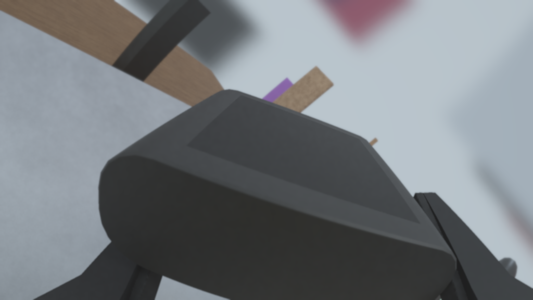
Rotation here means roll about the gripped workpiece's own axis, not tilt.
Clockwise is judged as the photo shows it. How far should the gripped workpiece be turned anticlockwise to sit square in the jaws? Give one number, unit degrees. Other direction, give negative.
20
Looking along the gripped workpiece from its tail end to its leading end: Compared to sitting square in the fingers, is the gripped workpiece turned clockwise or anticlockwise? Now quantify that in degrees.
clockwise, 20°
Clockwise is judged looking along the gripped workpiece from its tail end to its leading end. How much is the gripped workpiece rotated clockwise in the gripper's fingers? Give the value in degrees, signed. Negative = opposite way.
20
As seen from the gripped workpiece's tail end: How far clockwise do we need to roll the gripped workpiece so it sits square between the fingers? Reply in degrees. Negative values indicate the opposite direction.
-20
